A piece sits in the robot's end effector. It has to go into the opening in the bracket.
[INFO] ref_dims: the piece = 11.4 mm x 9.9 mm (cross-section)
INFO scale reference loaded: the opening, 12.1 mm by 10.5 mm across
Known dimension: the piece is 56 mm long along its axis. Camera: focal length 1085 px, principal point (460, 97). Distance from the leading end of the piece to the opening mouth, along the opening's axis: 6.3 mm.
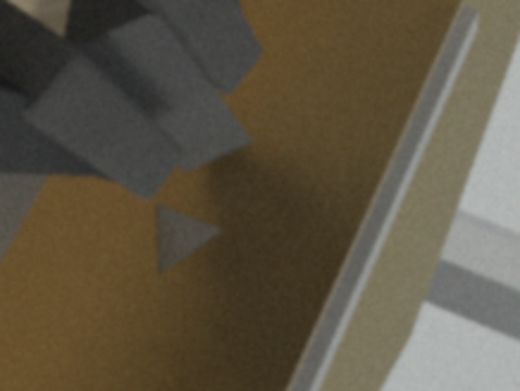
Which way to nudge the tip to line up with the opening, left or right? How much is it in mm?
left, 5.4 mm
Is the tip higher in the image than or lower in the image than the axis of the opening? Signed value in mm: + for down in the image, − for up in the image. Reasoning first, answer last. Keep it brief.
Tip at (211, 138), opening at (178, 235)
Gap along the axis ≈ 6.3 mm
Pushed straight in, it lands at (219, 150)
Its miss has a component of 85.4 px up in the image
Scale that way ≈ 6.08 px/mm
Offset = 85.4 / 6.08 = 14.0 mm
Answer: -14.0
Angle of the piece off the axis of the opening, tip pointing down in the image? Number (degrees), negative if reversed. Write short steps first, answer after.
Tip at (211, 138)
50 mm back along its center line: (114, 29)
If it were straight, that would be at (124, 5)
The difference has a component of 24.1 px down in the image
At about 8.15 px/mm, that's 24.1 / 8.15 = 3.0 mm
Its back end leans asin(3.0 / 50) = 3° that way, so its tip points up in the image
Answer: -3
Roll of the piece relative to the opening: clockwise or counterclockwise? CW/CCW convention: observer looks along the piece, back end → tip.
clockwise
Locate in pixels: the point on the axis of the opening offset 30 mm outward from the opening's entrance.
(126, 185)
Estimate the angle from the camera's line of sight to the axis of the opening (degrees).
18°
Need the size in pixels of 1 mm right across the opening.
6.4
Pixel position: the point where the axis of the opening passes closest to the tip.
(169, 226)
